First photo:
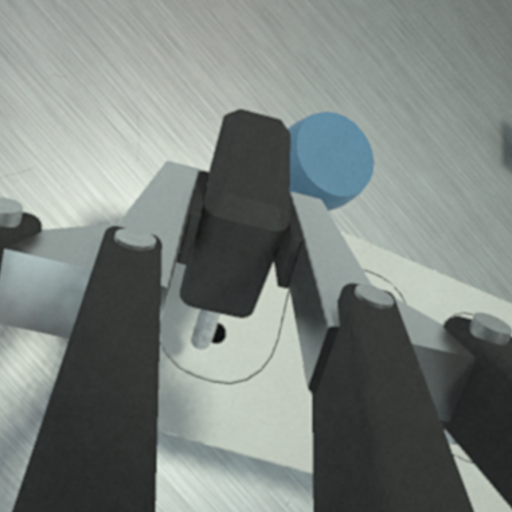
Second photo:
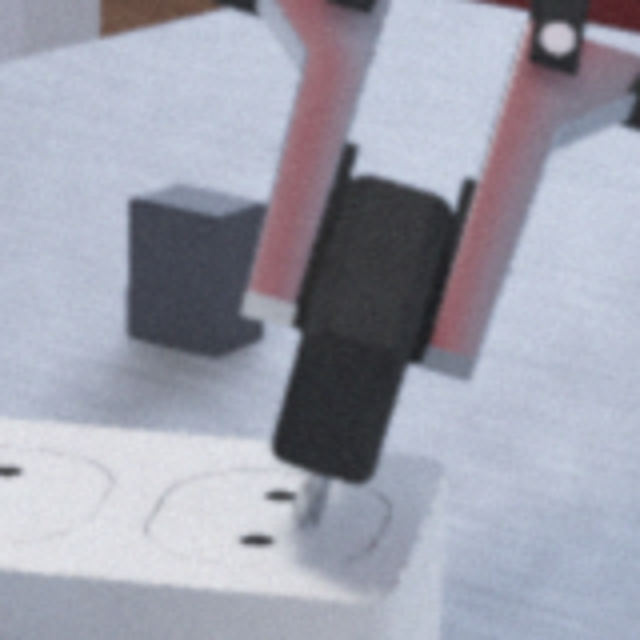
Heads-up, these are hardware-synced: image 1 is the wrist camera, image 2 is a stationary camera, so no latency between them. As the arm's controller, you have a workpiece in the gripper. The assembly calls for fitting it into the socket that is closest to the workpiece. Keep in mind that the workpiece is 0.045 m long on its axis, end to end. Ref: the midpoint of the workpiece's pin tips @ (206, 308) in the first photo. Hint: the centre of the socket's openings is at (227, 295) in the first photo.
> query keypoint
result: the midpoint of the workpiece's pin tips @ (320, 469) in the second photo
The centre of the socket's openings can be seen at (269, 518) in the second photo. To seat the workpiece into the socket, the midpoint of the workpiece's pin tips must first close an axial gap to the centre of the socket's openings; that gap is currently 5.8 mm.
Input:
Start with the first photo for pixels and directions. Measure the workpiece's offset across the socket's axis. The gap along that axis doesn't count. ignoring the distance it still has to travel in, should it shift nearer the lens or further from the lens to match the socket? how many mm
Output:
further from the lens, 8 mm

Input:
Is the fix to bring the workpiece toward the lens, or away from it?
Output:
Away from the lens, 8 mm.

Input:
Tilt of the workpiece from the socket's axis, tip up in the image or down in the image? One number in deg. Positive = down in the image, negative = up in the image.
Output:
33

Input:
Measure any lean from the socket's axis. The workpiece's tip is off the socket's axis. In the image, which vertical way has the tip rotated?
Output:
Down
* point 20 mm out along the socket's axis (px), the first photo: (261, 283)
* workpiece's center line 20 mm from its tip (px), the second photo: (346, 379)
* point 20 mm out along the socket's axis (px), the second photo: (274, 381)
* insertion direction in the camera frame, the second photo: [-0.04, 0.93, 0.36]
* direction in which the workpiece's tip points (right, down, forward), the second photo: [-0.18, 0.58, 0.79]
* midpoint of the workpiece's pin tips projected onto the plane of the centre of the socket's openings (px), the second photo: (319, 508)
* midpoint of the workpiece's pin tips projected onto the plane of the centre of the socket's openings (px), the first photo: (198, 311)

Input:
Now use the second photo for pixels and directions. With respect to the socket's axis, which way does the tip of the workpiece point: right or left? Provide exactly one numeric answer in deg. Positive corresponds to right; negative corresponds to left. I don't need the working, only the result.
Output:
-9

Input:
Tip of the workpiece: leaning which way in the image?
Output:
Left
